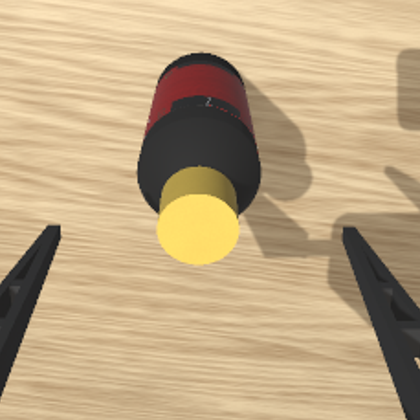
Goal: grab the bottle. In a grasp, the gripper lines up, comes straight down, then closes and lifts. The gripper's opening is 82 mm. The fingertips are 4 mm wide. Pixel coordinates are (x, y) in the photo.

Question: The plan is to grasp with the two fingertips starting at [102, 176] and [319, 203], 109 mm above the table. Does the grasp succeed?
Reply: Yes.
